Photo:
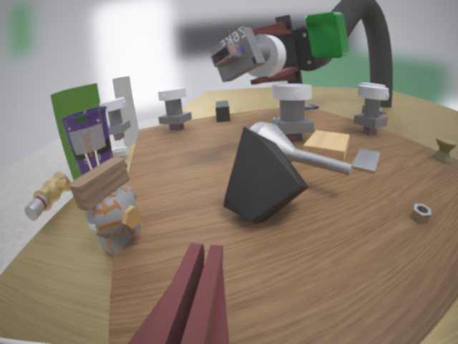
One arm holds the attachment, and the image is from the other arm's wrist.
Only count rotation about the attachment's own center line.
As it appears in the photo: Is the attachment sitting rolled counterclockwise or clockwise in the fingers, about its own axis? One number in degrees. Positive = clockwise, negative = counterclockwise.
-17

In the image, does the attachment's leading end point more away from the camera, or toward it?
Toward
